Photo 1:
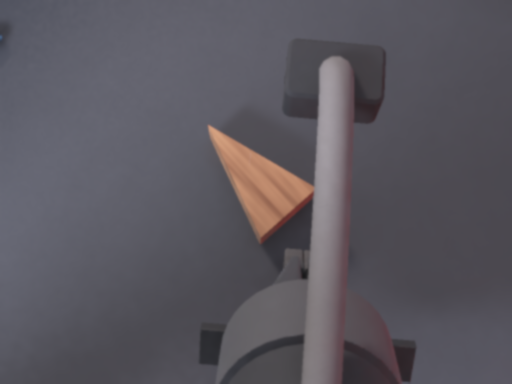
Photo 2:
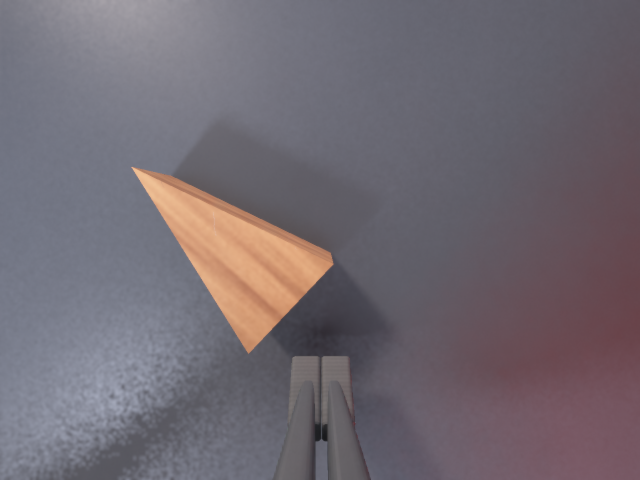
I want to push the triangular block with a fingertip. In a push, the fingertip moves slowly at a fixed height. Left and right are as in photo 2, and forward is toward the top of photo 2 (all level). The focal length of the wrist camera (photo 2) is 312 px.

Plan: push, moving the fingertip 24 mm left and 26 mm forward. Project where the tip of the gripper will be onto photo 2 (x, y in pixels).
[255, 299]

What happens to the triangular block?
It slides, and turns clockwise by about 20° (seen from above).
